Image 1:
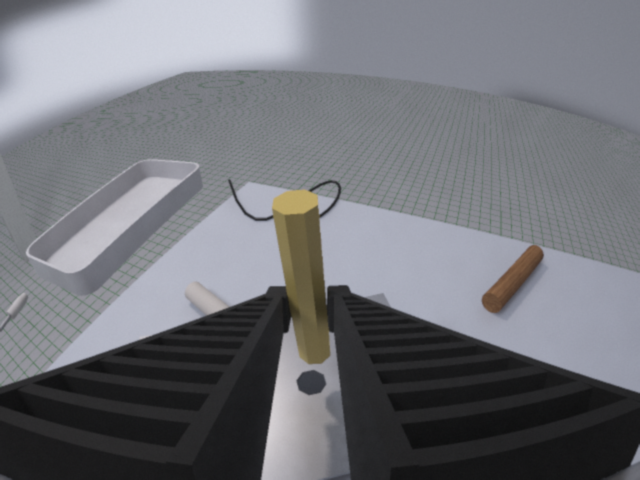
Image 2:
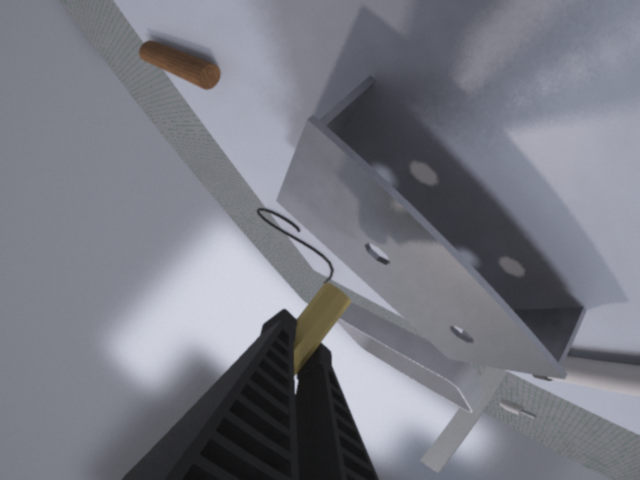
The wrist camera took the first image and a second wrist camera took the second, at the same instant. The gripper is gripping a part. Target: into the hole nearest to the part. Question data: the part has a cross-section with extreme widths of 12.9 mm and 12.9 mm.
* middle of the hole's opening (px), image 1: (311, 382)
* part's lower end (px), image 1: (314, 351)
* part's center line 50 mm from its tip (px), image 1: (302, 261)
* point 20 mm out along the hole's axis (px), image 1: (309, 358)
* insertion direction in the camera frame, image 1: [0.02, 0.80, 0.60]
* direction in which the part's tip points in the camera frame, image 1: [0.07, 0.79, 0.61]
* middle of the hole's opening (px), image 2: (377, 254)
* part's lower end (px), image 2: (338, 292)
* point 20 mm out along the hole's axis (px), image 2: (349, 288)
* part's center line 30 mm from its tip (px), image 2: (294, 348)
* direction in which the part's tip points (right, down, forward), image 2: [0.60, -0.75, 0.28]
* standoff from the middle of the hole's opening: 24 mm
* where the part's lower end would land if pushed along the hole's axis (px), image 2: (372, 250)
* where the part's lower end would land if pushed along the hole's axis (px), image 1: (316, 380)
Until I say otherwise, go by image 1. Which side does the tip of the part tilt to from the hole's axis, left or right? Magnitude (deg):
right, 3°
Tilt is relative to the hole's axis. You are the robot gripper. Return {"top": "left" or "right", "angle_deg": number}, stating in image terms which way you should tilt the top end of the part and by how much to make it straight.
{"top": "right", "angle_deg": 3}
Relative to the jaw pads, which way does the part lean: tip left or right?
right
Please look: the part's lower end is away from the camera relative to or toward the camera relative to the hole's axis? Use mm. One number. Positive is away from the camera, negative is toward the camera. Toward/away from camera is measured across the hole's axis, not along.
1
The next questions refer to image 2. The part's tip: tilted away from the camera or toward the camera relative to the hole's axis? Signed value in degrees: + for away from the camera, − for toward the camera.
-1
